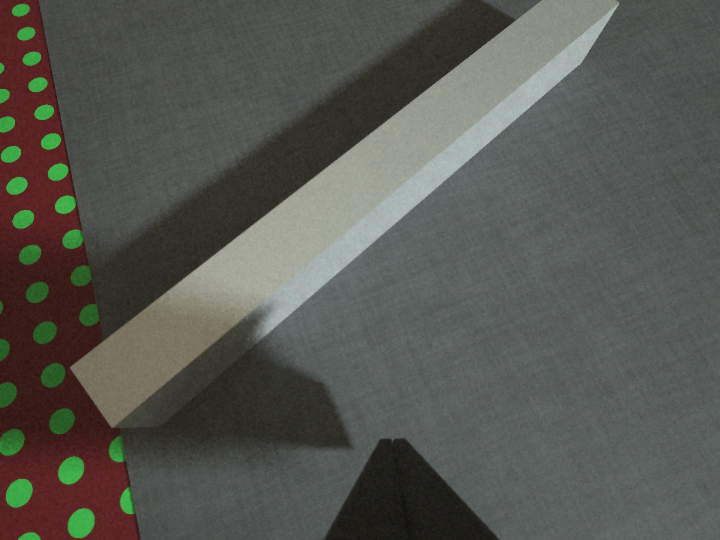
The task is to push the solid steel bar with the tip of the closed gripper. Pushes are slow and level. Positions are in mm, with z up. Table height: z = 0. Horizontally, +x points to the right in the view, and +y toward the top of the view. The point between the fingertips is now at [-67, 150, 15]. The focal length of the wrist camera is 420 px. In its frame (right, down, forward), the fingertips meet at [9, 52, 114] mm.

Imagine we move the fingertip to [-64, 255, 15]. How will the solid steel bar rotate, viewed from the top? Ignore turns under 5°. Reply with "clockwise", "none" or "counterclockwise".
none
